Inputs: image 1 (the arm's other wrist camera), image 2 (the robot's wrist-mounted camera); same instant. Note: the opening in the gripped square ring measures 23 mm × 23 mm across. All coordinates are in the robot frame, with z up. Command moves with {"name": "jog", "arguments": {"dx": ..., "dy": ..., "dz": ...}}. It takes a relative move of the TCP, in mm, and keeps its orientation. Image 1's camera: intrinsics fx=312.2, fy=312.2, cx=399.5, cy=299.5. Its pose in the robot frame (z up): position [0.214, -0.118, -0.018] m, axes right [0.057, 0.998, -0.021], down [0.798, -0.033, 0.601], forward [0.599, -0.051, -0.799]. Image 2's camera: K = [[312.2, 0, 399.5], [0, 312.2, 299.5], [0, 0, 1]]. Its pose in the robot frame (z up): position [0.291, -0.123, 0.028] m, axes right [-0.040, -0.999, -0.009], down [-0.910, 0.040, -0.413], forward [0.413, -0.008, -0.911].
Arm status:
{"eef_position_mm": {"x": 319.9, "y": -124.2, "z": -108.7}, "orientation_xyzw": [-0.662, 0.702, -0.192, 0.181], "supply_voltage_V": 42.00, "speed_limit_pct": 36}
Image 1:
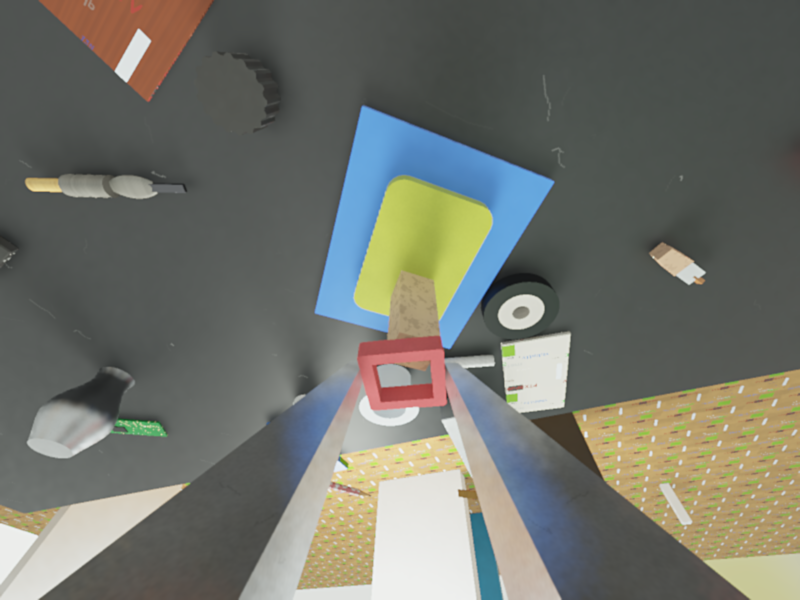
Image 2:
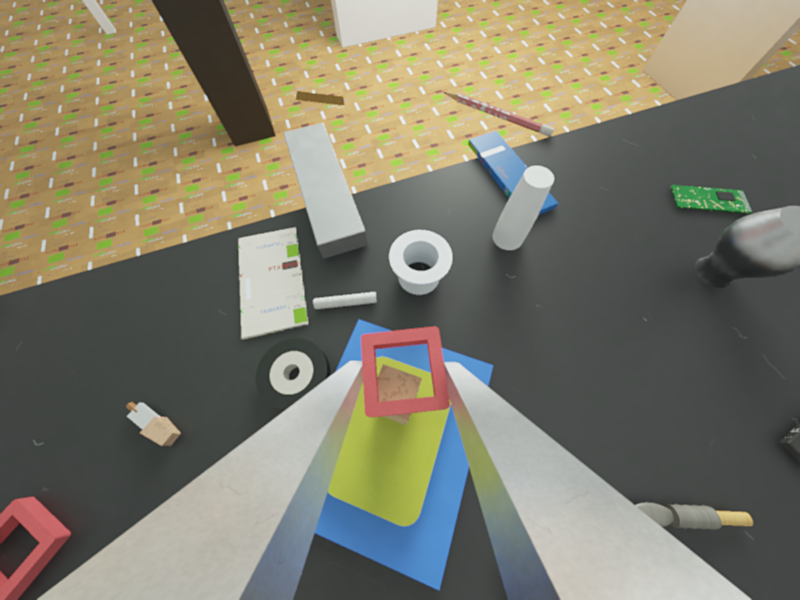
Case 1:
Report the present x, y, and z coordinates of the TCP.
{"x": 319.9, "y": -124.2, "z": -108.7}
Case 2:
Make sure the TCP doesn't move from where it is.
{"name": "jog", "arguments": {"dx": 0.0, "dy": 0.0, "dz": 0.0}}
